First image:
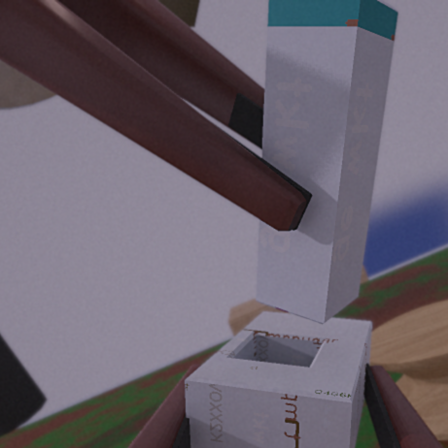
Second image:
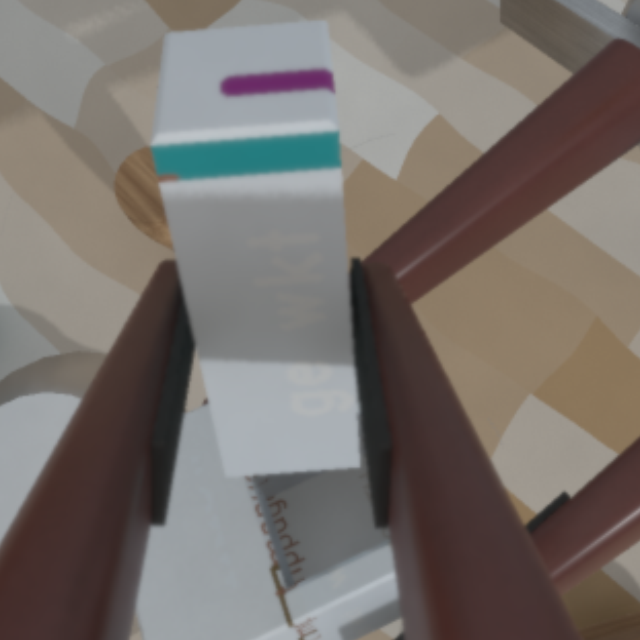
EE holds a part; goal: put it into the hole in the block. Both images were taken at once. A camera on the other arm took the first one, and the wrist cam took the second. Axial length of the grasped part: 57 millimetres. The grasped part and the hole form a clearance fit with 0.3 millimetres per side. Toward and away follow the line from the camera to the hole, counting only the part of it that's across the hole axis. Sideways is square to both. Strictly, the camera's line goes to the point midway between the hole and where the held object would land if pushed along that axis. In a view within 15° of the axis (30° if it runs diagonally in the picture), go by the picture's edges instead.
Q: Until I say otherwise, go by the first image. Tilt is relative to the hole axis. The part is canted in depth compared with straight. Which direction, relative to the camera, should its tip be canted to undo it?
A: Toward the camera
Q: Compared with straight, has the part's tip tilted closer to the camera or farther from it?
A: Farther from the camera.
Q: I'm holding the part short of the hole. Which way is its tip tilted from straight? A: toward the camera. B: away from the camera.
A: B
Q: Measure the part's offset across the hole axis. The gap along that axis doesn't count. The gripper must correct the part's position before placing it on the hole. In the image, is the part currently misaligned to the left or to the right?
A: To the right
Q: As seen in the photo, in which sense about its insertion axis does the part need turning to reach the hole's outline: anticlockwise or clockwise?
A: anticlockwise
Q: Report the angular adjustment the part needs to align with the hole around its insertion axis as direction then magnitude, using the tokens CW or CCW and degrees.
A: CCW 17.2
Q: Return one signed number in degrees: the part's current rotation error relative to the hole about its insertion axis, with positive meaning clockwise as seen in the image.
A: 17.2
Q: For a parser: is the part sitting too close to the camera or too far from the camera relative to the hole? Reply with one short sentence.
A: It is too close to the camera.
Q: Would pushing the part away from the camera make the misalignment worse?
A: No
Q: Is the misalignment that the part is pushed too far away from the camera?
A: No
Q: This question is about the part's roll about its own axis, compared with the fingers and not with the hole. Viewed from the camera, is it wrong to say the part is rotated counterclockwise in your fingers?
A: No
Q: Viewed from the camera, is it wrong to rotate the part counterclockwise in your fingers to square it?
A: Yes
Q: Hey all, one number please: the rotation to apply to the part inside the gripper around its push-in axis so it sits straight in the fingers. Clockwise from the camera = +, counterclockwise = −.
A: 2.0°
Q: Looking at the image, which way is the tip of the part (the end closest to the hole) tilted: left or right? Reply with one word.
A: left
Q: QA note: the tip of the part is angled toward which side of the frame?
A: Left
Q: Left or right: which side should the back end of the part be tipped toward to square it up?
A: Left
